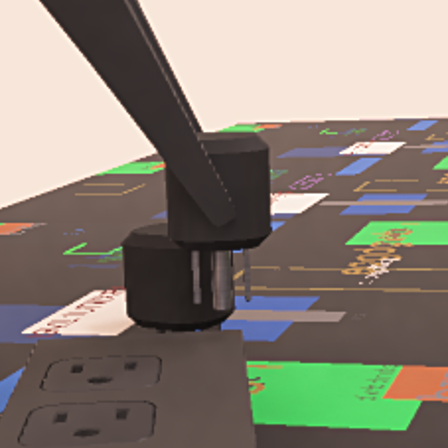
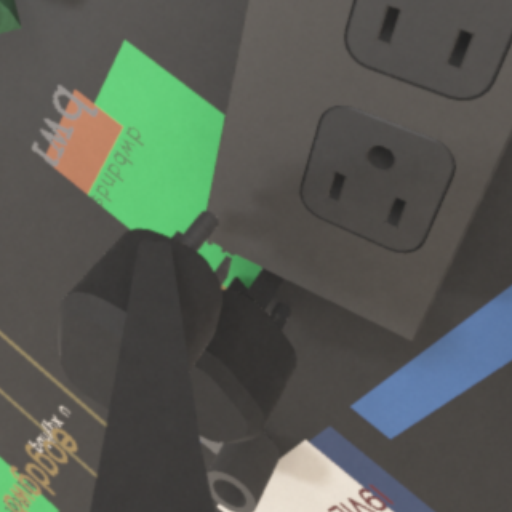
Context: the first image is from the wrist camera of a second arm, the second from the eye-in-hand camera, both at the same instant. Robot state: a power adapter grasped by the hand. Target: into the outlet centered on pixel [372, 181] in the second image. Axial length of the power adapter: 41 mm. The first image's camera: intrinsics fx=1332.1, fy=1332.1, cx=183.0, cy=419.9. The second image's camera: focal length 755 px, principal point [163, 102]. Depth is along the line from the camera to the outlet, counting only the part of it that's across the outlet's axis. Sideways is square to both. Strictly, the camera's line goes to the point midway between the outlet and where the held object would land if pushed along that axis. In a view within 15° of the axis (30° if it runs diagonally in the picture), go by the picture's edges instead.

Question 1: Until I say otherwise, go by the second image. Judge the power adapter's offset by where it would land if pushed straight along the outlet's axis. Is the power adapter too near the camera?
No
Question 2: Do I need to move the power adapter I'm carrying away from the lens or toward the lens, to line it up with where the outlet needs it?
I need to move it toward the lens.
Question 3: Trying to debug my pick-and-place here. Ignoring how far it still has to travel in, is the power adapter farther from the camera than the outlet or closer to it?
Farther
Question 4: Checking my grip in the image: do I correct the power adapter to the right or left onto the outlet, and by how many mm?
Right, 21.9 mm
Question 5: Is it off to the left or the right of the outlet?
left
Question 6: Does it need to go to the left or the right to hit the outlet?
right
